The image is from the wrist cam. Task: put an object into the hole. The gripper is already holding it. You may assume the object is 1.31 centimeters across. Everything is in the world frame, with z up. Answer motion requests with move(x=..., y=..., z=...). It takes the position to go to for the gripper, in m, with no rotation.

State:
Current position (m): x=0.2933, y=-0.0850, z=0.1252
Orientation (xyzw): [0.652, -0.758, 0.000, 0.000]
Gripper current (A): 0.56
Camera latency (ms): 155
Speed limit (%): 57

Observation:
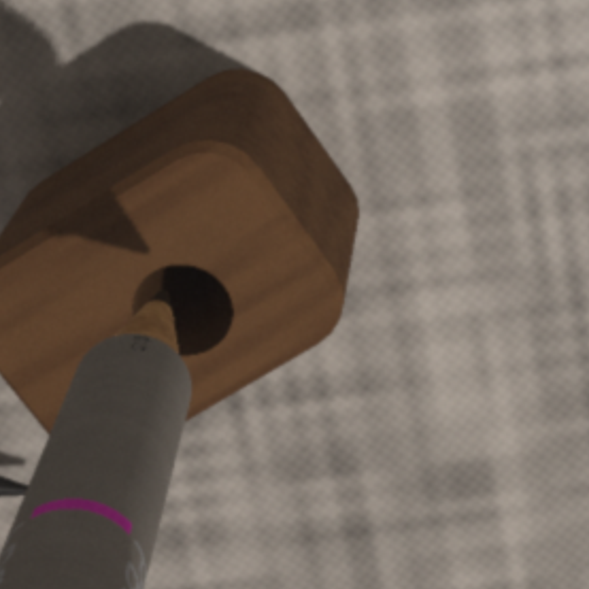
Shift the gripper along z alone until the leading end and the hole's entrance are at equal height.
move(x=0.2933, y=-0.0850, z=0.1161)
